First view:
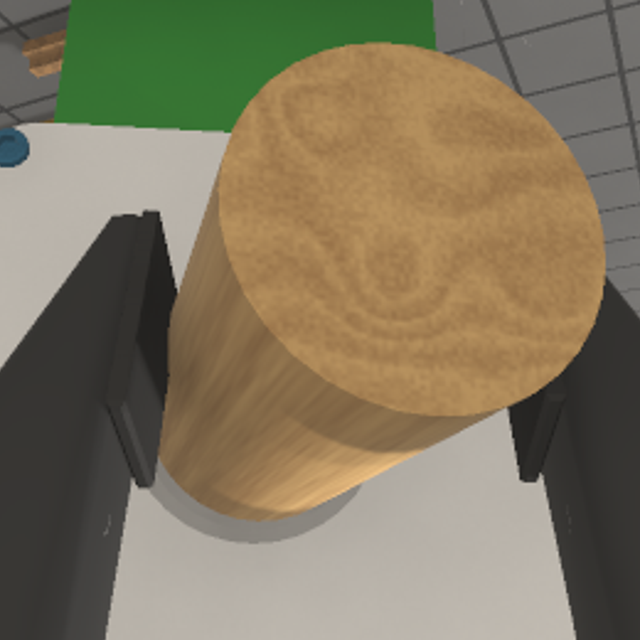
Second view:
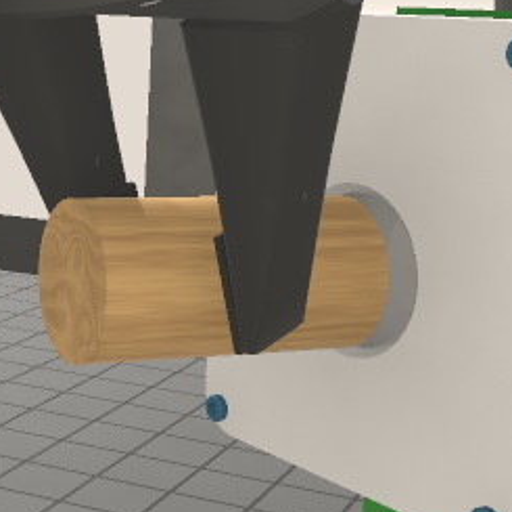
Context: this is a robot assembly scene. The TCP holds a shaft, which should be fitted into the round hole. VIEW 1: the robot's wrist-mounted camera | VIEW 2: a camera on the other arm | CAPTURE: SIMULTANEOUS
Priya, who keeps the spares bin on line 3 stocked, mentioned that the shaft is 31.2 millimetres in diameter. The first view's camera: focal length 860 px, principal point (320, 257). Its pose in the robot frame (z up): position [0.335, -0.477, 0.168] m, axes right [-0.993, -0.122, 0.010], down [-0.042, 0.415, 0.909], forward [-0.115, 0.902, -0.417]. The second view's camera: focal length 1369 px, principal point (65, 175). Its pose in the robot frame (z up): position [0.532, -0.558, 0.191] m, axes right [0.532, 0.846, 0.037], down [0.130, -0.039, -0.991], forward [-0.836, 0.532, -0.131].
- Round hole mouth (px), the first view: (256, 409)
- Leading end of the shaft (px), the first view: (260, 404)
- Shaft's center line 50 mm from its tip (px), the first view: (375, 268)
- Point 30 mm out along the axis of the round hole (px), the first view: (269, 339)
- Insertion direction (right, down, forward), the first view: [-0.12, 0.42, 0.90]
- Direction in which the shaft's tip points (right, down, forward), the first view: [-0.26, 0.39, 0.88]
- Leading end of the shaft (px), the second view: (341, 271)
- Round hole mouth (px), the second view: (351, 270)
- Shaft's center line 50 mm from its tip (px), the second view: (124, 279)
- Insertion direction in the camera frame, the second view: [0.84, -0.04, 0.54]
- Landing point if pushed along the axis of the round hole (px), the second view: (350, 270)
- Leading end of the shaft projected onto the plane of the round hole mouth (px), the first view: (259, 409)
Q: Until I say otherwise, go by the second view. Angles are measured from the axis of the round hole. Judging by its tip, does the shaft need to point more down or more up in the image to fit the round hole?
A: up
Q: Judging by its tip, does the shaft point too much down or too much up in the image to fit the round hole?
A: down
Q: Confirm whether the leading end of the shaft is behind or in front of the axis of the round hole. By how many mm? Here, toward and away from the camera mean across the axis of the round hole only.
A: Behind, 0.4 mm
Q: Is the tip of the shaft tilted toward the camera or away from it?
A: toward
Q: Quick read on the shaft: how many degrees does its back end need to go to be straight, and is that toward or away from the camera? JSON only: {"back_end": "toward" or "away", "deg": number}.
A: {"back_end": "toward", "deg": 8}
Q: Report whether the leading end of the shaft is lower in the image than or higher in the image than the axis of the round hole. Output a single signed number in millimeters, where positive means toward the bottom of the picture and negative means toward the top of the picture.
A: -0.1
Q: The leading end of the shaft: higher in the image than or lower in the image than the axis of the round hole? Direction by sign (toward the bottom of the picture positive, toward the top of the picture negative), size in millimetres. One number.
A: -0.1
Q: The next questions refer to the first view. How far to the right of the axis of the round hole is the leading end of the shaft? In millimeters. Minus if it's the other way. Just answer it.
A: 0.4
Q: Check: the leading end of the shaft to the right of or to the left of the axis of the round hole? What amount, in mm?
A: Right, 0.4 mm
